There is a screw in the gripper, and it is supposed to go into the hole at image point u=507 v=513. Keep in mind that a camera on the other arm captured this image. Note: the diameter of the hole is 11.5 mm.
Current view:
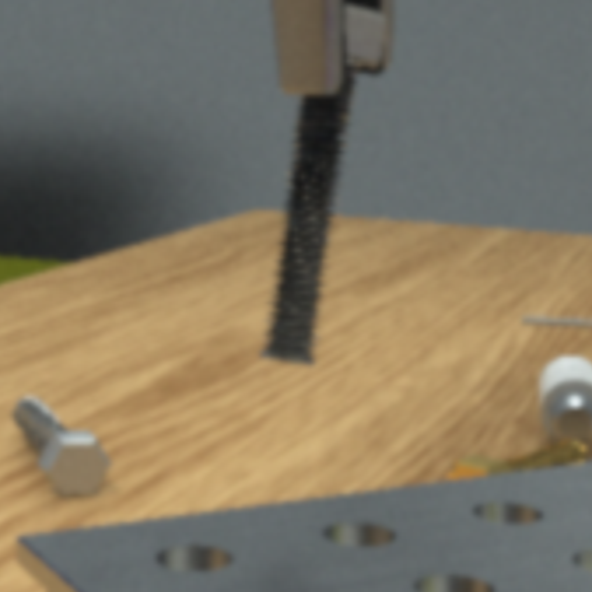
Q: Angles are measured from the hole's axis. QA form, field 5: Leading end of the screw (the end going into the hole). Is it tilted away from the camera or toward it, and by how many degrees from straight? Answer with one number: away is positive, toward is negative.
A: -9°
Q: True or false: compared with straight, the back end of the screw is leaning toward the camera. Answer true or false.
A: false
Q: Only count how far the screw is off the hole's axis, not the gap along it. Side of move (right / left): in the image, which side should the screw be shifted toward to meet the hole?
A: Right
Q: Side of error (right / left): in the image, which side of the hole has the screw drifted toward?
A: Left
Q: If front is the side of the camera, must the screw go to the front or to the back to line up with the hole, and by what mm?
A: To the front, 12.8 mm.
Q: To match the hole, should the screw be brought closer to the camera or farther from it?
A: Closer
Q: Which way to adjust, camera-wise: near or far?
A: Near.
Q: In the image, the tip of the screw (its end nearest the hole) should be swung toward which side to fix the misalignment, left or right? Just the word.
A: right
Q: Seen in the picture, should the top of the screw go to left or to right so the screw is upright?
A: left
